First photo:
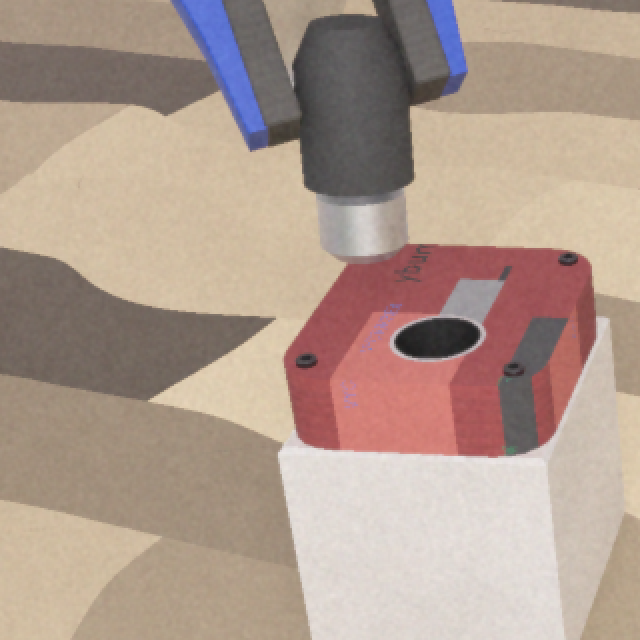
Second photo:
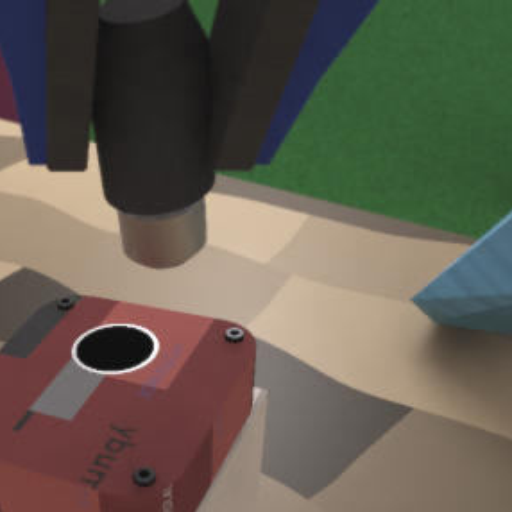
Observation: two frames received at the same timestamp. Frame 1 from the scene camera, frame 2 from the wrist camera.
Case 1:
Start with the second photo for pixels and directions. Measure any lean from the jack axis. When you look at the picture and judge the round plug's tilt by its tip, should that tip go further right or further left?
The tip should go further left.

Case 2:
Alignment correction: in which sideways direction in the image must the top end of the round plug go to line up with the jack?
Right

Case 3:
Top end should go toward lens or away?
away

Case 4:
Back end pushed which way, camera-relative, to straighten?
Away from the camera.

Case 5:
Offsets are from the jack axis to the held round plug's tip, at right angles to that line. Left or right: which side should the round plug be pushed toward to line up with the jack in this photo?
left
